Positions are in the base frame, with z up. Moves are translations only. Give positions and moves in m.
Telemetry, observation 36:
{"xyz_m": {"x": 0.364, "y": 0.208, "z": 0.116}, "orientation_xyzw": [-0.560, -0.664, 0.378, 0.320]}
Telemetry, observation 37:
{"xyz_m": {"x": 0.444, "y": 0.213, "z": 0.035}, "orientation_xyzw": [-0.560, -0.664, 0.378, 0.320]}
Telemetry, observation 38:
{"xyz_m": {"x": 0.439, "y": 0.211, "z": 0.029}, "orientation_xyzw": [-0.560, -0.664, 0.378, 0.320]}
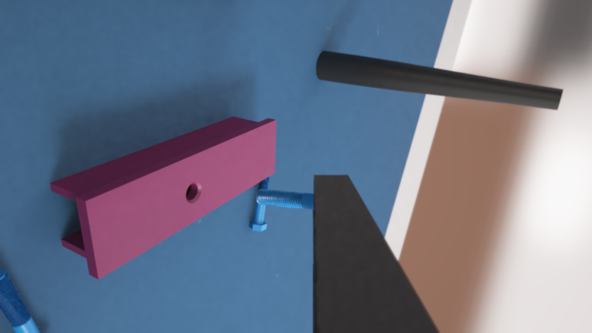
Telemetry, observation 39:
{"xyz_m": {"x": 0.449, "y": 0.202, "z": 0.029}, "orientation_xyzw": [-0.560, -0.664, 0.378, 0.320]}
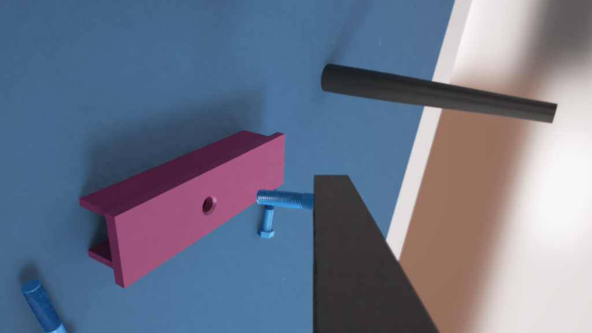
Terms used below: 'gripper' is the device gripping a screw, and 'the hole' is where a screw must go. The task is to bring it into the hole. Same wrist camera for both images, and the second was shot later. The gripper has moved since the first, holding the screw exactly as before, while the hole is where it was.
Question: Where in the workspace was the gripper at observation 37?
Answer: {"x": 0.444, "y": 0.213, "z": 0.035}
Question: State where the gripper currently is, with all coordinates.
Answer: {"x": 0.449, "y": 0.202, "z": 0.029}
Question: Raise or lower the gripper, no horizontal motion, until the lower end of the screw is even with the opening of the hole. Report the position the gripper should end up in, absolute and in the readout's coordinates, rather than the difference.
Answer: {"x": 0.449, "y": 0.202, "z": 0.003}
